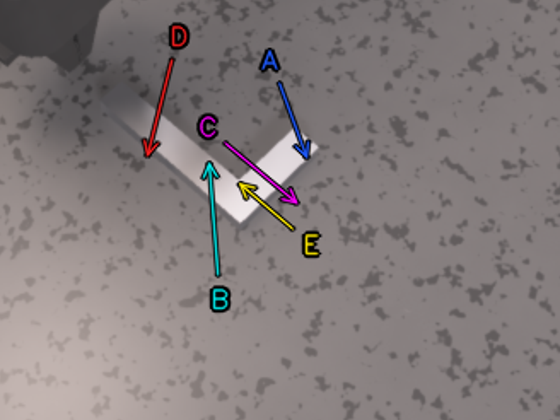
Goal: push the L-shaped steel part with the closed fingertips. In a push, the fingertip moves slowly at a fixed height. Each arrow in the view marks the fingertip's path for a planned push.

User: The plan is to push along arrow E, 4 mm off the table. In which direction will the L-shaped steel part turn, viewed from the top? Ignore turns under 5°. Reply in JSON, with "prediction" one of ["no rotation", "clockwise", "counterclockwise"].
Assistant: {"prediction": "no rotation"}
